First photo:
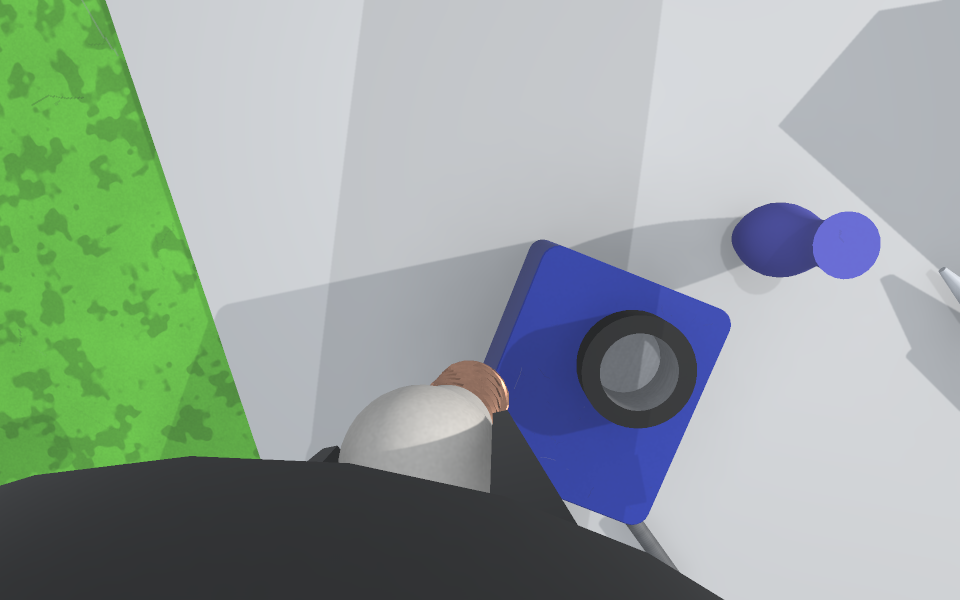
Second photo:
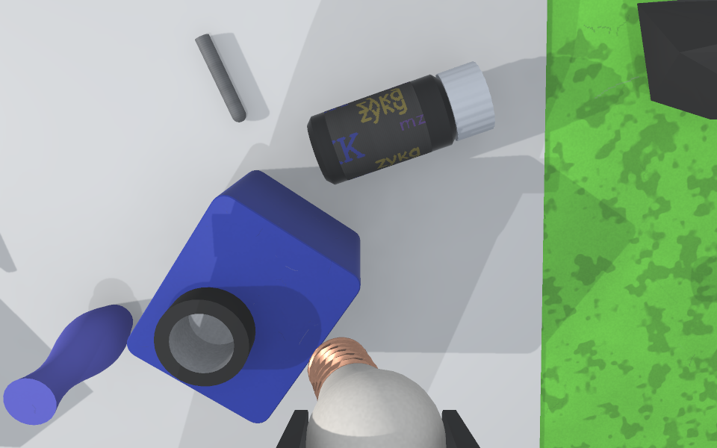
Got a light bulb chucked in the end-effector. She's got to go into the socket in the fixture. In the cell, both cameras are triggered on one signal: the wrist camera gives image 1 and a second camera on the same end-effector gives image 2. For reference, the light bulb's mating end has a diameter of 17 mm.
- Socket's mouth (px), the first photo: [639, 372]
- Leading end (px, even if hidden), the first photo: [472, 395]
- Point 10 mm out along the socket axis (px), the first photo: [649, 382]
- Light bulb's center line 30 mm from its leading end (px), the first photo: [430, 454]
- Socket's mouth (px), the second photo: [201, 343]
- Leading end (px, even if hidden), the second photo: [338, 365]
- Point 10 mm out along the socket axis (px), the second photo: [190, 362]
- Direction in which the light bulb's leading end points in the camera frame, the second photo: [-0.25, -0.18, 0.95]
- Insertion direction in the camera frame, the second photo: [0.00, -0.25, 0.97]
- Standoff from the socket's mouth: 4.6 mm
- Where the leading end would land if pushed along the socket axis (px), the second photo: [339, 357]
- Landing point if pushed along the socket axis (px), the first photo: [472, 390]
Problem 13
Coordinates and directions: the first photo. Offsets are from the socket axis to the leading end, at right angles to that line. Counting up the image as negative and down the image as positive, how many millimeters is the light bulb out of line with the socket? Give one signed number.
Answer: +4.1 mm
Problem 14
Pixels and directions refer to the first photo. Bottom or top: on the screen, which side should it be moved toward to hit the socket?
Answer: top
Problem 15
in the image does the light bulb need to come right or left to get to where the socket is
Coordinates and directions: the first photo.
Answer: right
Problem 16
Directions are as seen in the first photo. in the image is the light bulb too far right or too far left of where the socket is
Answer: too far left
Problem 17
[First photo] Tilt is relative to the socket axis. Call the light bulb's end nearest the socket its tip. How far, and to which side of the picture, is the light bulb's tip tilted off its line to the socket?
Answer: 14° to the right
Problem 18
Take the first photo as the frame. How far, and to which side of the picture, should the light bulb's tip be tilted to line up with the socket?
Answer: 14° to the left
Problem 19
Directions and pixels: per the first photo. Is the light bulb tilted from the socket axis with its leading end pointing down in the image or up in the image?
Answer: Up
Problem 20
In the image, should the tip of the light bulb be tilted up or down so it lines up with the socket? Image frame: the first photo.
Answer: down
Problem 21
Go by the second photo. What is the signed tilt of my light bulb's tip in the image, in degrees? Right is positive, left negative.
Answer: -13°
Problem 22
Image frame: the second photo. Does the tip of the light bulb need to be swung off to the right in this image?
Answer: Yes.
